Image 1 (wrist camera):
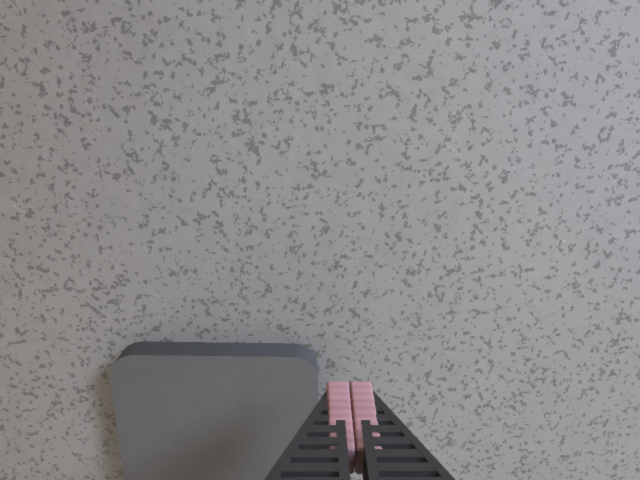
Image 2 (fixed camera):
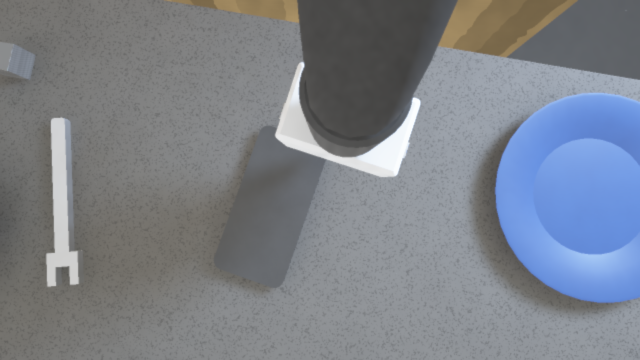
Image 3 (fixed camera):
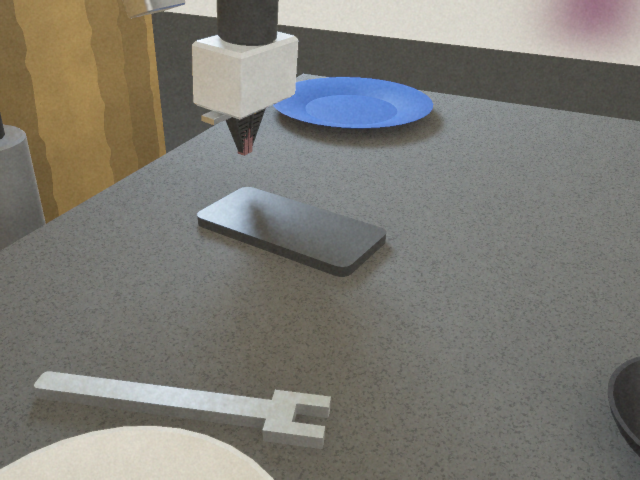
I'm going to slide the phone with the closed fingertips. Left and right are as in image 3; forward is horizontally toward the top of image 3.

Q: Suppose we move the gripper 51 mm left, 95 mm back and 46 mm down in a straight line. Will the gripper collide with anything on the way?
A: Yes.
